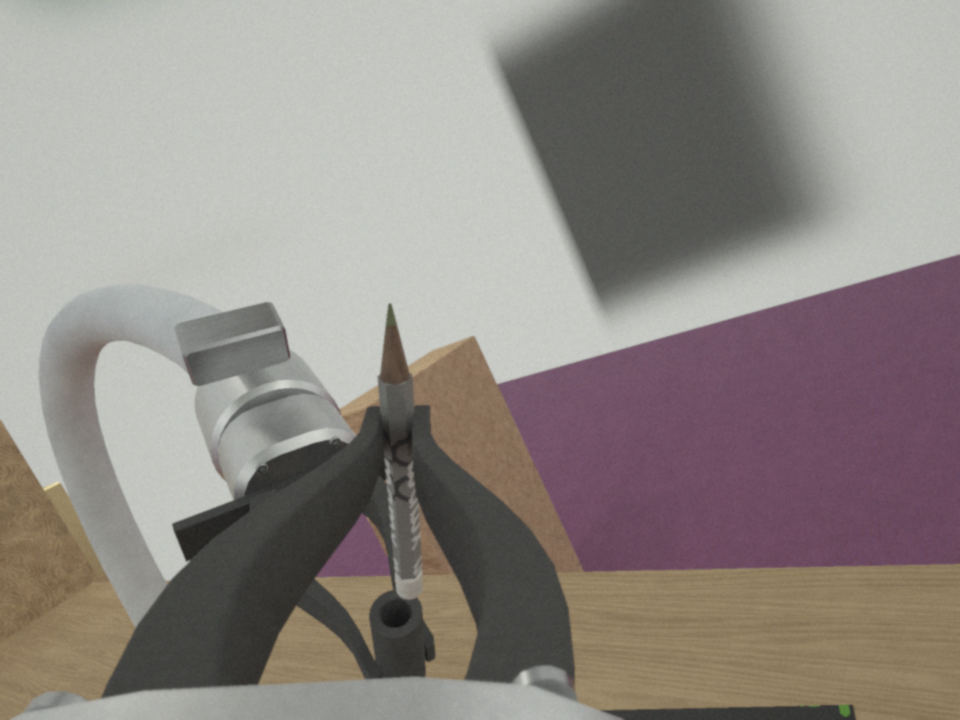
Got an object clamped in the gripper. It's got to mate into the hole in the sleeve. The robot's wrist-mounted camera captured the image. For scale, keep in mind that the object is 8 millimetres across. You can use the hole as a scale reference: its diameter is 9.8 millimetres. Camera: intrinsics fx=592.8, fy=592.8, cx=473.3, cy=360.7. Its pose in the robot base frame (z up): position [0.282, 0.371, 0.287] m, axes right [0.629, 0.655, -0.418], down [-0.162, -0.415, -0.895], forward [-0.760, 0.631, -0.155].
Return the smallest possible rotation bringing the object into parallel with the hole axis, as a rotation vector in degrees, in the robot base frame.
[0, 0, 0]
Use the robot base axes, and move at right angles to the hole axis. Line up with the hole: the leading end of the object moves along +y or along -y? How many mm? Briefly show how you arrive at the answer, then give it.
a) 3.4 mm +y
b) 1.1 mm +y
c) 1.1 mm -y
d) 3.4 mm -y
Move right ≈ -4.8 mm, along [0.52, 0.78, -0.36]
Move farther from the camera ≈ 0.5 mm, along [-0.64, 0.63, 0.44]
y: -4.8 × 0.78 + 0.5 × 0.63 = -3.4 mm
Answer: d
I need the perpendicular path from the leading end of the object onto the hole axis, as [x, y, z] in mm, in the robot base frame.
[-2.8, -3.4, 2.0]
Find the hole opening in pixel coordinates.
(395, 612)
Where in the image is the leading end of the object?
(409, 589)
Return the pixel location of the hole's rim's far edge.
(394, 598)
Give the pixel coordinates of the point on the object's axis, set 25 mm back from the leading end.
(406, 534)
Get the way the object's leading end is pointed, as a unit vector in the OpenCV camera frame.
[-0.02, 0.83, 0.56]
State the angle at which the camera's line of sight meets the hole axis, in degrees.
33
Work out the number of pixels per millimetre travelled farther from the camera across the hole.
2.9
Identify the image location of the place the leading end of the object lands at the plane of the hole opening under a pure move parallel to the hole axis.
(411, 611)
